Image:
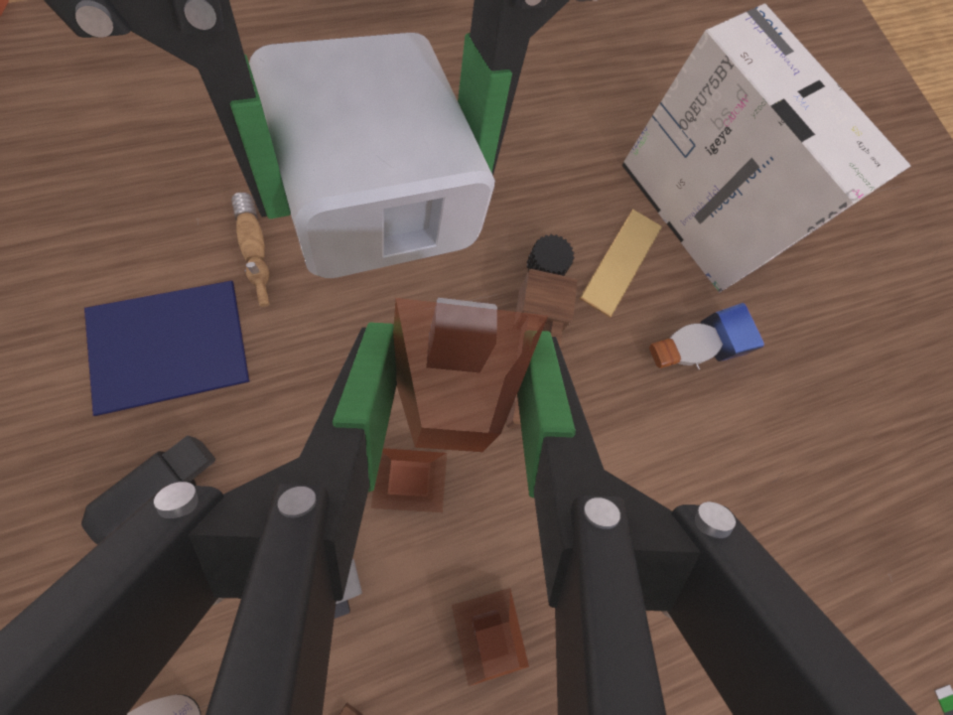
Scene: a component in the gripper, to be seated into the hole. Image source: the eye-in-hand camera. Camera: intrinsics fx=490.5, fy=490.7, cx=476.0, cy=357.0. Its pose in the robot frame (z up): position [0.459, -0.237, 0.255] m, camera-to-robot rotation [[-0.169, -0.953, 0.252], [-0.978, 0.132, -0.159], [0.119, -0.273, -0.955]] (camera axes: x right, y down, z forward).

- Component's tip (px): x=460, y=318
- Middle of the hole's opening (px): x=412, y=229
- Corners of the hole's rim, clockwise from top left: x=384, y=209, x=443, y=198, x=435, y=245, x=384, y=256
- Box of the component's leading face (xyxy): [430, 297, 495, 336]
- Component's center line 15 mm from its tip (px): x=457, y=382
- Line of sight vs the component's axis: 63.0 deg
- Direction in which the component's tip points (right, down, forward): [0.03, -0.92, 0.38]
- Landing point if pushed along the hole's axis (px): x=415, y=205
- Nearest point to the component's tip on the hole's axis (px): x=454, y=336

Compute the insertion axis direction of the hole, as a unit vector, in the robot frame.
[0.98, 0.18, -0.09]

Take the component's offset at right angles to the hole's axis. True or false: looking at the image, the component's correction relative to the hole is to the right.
False

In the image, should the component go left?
Yes

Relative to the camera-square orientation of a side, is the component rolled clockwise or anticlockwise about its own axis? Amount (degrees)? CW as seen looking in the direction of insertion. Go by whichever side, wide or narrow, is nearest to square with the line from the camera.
7.8 deg clockwise

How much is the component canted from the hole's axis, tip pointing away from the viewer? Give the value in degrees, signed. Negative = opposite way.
6.3

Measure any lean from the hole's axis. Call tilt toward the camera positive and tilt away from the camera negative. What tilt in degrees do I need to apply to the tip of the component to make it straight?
+6.3°

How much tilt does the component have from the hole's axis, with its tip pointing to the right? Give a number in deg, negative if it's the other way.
22.0

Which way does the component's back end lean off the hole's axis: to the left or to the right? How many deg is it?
22.0 deg left

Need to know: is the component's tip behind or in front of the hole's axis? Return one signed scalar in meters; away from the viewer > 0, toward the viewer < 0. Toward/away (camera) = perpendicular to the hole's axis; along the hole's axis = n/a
-0.0088

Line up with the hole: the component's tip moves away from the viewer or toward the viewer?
Away

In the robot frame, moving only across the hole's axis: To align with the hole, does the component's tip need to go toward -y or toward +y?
+y

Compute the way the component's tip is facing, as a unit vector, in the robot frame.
[0.97, -0.21, -0.11]

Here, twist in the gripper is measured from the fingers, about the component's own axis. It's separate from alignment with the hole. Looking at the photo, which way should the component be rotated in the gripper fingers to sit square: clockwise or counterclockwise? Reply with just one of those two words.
counterclockwise

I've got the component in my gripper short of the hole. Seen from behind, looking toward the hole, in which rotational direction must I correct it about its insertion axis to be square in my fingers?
Counter-clockwise
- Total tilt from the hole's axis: 22.8 deg
